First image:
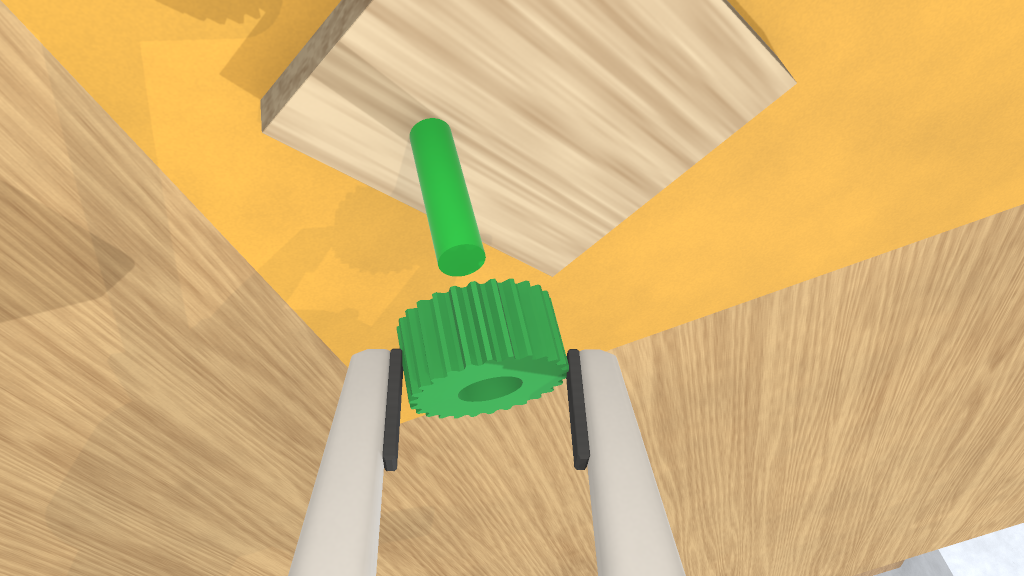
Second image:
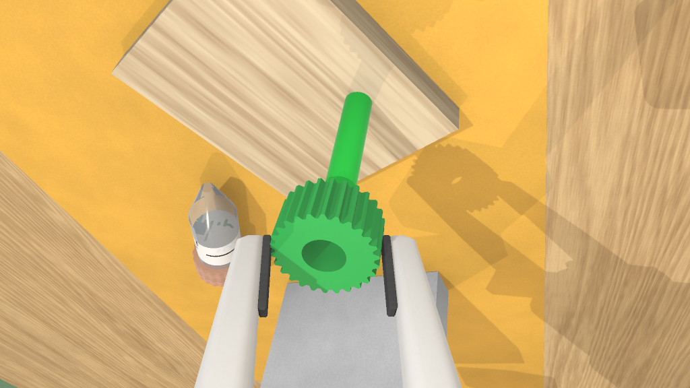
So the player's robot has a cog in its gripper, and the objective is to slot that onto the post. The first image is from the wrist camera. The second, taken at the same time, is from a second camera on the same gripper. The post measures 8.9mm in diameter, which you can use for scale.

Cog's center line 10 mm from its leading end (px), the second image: (326, 245)
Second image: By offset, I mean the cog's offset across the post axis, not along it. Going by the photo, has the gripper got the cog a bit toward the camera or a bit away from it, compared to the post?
A bit toward the camera, 1.1 mm.
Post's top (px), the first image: (461, 260)
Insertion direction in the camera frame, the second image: [0.16, -0.77, 0.62]
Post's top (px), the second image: (340, 186)
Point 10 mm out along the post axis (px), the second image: (334, 215)
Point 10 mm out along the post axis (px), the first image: (472, 303)
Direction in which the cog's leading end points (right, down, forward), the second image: [0.15, -0.63, 0.76]
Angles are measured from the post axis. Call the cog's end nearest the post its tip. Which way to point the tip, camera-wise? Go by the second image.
Toward the camera.
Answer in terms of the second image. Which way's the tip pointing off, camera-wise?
Away from the camera.
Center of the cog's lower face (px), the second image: (333, 219)
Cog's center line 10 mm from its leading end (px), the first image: (486, 369)
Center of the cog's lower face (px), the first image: (474, 316)
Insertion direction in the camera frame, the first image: [-0.23, -0.77, 0.60]
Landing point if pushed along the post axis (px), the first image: (461, 264)
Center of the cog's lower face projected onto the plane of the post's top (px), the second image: (340, 184)
